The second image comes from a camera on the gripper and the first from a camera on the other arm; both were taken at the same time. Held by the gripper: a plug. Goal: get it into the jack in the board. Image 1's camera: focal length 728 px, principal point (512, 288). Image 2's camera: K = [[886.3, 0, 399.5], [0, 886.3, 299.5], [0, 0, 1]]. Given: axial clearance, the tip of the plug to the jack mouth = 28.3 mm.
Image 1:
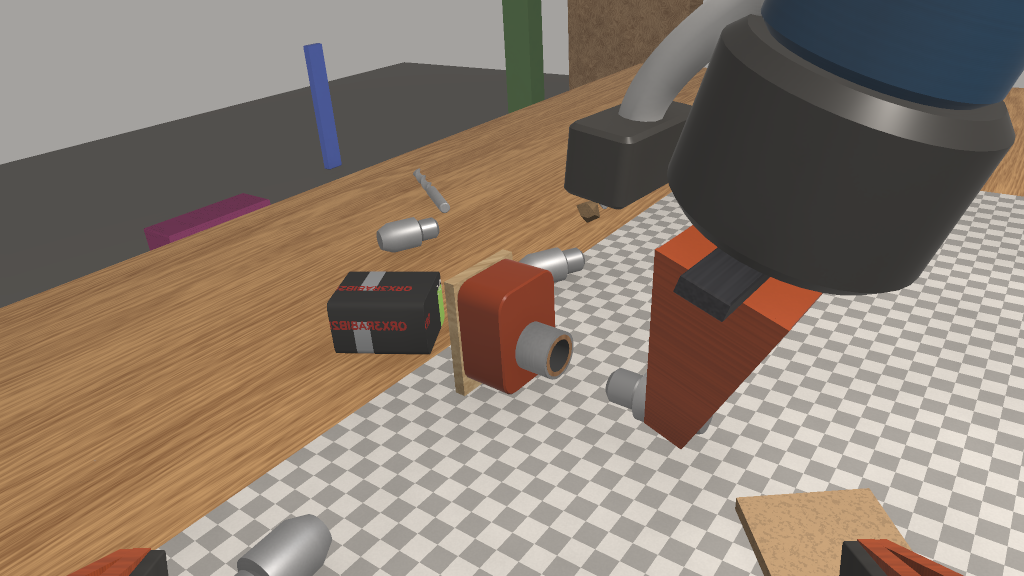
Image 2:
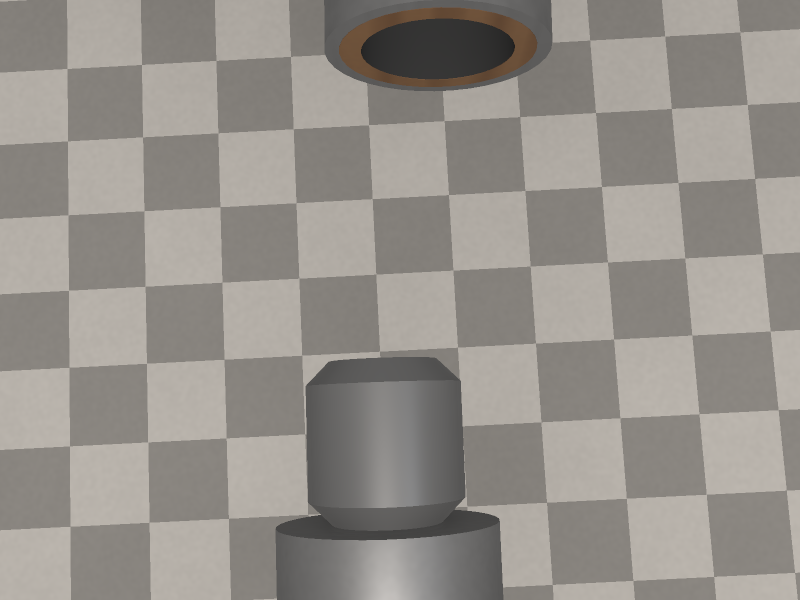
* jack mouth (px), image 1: (559, 355)
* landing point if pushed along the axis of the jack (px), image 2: (379, 51)
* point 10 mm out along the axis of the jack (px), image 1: (579, 362)
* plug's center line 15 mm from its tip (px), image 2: (388, 534)
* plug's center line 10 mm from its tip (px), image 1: (634, 391)
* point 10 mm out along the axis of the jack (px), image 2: (439, 157)
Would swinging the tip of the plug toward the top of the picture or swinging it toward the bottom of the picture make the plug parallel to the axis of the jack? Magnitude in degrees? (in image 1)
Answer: up, 0.6 degrees
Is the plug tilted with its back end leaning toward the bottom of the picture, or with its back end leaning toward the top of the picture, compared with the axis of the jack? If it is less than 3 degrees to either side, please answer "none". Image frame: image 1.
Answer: none
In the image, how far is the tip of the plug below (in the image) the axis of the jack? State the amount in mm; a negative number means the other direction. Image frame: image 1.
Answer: +3
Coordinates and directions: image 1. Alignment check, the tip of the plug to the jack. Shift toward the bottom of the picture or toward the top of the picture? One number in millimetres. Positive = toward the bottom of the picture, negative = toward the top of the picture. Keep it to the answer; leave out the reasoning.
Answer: -3
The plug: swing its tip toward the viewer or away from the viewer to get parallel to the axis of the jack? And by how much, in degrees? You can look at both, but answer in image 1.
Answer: away, 1.2 degrees
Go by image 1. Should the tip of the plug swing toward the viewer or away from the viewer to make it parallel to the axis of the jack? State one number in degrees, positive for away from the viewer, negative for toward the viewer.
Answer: +1.2
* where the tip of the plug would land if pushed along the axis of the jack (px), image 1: (551, 361)
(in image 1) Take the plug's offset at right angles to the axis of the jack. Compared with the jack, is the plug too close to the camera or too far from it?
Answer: Too close
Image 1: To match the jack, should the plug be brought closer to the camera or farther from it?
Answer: Farther
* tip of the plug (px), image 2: (382, 360)
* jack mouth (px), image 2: (437, 51)
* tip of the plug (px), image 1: (611, 383)
